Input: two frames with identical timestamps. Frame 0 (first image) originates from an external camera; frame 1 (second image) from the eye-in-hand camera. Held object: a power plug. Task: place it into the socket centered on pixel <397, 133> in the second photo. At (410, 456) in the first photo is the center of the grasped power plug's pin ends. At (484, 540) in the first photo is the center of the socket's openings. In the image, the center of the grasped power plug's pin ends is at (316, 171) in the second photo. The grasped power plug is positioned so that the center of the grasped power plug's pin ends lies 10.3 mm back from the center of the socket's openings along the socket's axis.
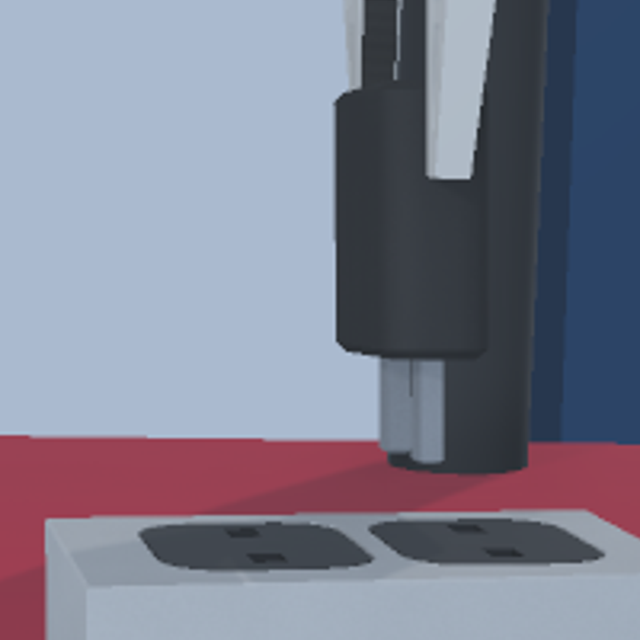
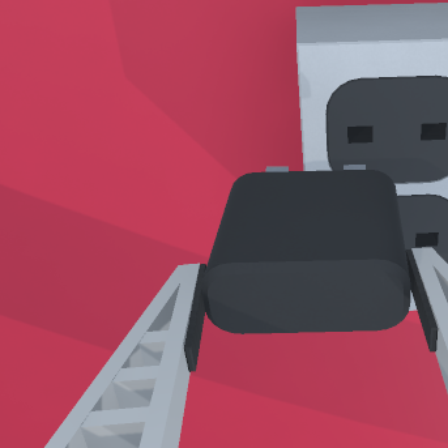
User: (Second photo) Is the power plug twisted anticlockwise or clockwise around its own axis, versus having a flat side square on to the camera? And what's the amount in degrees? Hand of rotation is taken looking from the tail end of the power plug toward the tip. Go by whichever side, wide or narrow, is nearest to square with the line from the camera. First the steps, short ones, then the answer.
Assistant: Across its tip, its midline runs from (267, 172) to (365, 170)
Square to the camera, that would run from (267, 167) to (365, 175)
So it's rolled about 7° anticlockwise
=> 7° anticlockwise

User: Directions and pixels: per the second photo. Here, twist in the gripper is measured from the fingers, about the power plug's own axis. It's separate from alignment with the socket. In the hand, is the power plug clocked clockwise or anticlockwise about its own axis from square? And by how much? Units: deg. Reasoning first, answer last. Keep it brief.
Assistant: Across its tip, its midline runs from (267, 172) to (365, 170)
Square in the fingers, that would run from (267, 172) to (365, 170)
So it's rolled about 0°
=> 0°

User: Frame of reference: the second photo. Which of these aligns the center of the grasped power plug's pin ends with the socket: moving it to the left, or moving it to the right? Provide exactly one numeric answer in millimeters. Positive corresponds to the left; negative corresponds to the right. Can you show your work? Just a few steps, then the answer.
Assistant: Tip at (316, 171), socket at (397, 133)
Gap along the axis ≈ 10.3 mm
Pushed straight in, it lands at (315, 156)
Its miss has a component of 84.7 px to the left
Scale that way ≈ 3.33 px/mm
Offset = 84.7 / 3.33 = 25.4 mm
=> -25.4

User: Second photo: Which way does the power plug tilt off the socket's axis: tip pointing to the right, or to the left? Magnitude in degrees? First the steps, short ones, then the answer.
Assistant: Tip at (316, 171)
50 mm back along its center line: (308, 270)
If it were straight, that would be at (322, 267)
The difference has a component of 14.3 px to the left
At about 4.49 px/mm, that's 14.3 / 4.49 = 3.2 mm
Its tail end leans asin(3.2 / 50) = 4° that way, so its tip points to the right
=> 4° right

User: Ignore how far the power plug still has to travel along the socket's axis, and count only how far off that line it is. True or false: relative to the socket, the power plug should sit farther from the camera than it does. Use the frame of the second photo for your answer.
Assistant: False

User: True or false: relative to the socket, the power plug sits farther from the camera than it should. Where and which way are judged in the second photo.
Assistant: True

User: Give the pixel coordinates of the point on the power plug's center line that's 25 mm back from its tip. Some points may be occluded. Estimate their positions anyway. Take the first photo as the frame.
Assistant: (410, 309)

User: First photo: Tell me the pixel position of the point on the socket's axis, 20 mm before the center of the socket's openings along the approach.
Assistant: (488, 418)

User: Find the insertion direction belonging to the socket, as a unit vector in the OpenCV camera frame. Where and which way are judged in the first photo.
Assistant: [-0.04, 0.97, 0.23]

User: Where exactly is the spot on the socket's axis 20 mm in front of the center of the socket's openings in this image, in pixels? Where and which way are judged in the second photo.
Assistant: (407, 160)

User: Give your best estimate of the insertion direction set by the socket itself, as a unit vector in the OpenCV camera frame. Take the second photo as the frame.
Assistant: [-0.08, -0.54, 0.84]

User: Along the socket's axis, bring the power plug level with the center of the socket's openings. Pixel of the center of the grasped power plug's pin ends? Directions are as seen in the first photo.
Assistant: (409, 515)

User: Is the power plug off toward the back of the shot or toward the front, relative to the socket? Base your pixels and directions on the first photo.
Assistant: Toward the back

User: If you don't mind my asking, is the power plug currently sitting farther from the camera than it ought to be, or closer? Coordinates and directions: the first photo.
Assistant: farther
